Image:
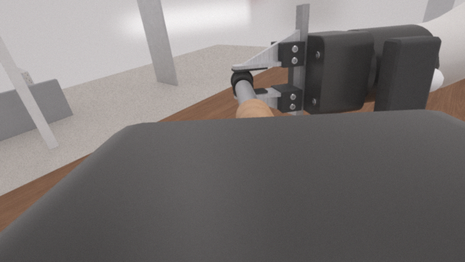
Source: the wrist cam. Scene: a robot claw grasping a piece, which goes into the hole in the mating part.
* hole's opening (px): (243,87)
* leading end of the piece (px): (243,88)
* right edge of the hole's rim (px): (251,87)
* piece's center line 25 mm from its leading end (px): (247,99)
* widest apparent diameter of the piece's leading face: 16 px
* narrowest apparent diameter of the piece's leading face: 16 px
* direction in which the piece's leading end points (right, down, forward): [-0.04, -0.41, 0.91]
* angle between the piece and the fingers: 5 degrees
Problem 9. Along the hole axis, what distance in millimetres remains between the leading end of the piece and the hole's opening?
Hard to tell from nearly end-on: probably 1 to 19 mm. A look from the side would help.
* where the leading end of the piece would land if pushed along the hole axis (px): (242,84)
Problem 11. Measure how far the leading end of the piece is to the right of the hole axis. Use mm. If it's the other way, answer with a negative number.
0
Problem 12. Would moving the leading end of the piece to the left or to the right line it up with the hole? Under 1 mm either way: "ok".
ok
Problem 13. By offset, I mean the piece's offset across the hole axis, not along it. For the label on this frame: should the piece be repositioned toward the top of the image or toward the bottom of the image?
Bottom
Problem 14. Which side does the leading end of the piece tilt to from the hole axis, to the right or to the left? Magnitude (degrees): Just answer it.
left, 3 degrees
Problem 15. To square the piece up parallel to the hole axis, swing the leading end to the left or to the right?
right
